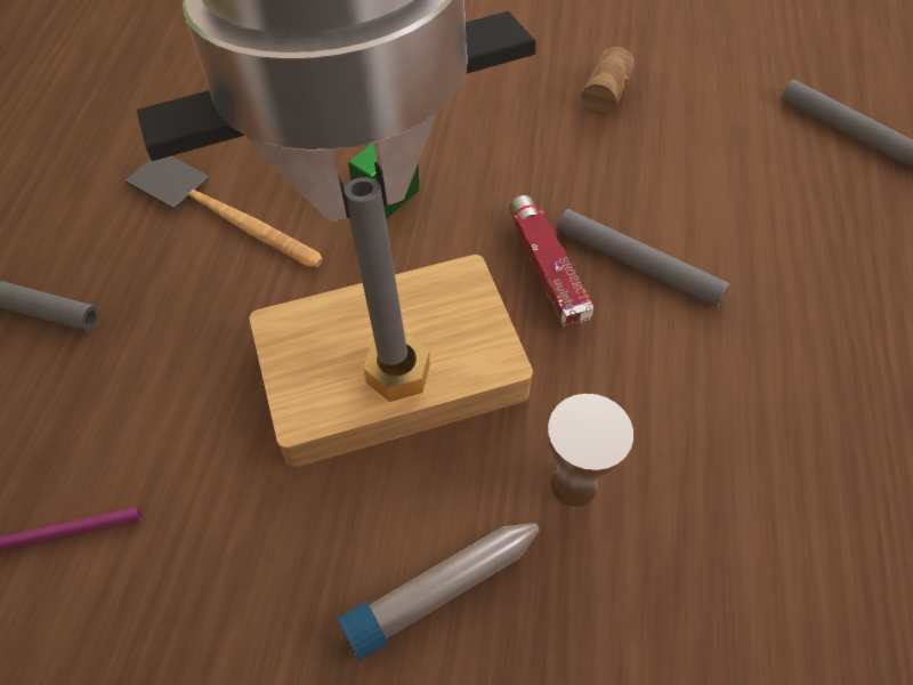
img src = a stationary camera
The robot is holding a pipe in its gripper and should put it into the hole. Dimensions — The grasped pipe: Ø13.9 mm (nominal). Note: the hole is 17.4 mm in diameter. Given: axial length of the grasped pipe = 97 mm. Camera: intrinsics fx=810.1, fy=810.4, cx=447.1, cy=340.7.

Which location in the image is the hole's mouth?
(396, 358)
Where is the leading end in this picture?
(392, 353)
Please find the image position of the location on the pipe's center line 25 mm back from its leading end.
(385, 317)
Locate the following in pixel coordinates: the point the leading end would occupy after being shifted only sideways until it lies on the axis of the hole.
(396, 355)
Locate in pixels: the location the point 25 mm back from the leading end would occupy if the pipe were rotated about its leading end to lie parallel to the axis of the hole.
(388, 322)
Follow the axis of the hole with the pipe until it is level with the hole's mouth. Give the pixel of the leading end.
(392, 356)
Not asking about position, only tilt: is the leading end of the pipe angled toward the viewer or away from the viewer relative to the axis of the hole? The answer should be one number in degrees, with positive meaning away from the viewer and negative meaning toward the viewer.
-7.0
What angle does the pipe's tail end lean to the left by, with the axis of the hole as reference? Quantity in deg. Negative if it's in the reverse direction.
2.4
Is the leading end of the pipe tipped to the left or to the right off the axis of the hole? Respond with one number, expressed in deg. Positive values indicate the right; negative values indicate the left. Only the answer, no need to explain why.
2.4
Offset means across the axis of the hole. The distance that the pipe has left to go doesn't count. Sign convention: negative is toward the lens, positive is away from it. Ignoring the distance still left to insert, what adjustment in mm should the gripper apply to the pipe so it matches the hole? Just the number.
-1.4
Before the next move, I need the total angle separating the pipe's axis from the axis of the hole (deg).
7.5
